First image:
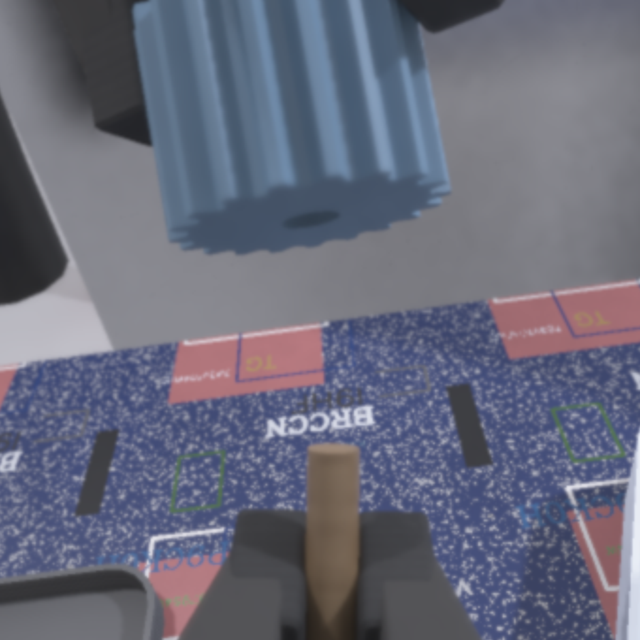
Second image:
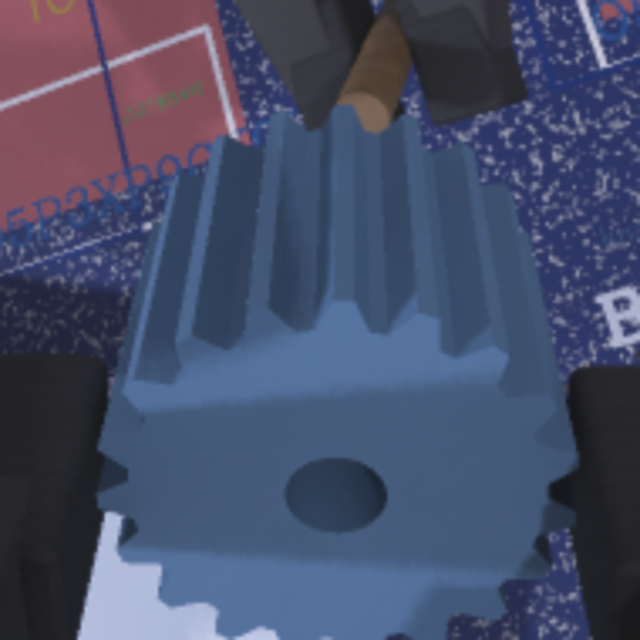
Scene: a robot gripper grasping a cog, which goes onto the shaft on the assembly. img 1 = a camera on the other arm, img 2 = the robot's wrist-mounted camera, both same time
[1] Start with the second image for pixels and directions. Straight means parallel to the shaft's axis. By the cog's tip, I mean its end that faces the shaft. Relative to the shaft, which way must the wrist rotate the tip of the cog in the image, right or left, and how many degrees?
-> Right, 12 degrees

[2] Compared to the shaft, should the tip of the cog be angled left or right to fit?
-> Right.

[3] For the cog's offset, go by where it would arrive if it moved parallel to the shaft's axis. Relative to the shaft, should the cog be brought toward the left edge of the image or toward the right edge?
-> It should be brought toward the left edge.

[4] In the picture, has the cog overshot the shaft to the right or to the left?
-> It has overshot to the right.
